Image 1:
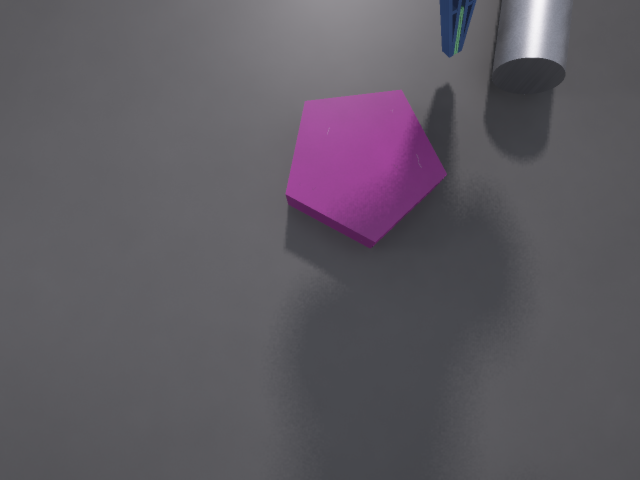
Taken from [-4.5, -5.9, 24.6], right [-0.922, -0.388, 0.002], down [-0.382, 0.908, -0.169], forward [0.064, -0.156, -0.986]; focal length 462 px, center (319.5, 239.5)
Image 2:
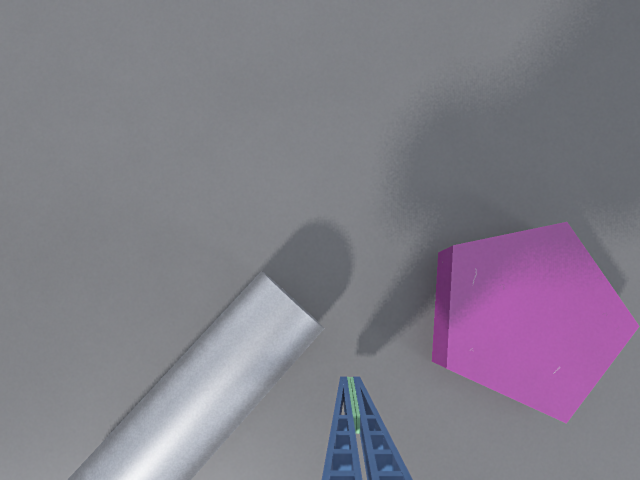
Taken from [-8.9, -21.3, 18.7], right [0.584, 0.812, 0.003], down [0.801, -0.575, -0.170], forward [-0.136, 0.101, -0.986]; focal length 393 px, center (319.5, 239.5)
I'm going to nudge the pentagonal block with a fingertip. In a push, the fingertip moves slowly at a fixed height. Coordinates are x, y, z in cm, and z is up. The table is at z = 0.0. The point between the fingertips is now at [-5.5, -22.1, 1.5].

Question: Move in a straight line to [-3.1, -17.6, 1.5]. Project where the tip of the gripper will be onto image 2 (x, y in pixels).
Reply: [470, 368]

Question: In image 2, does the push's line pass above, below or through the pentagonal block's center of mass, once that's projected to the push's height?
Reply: Below it

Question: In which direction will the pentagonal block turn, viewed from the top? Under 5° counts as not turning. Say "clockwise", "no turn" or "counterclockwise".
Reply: counterclockwise
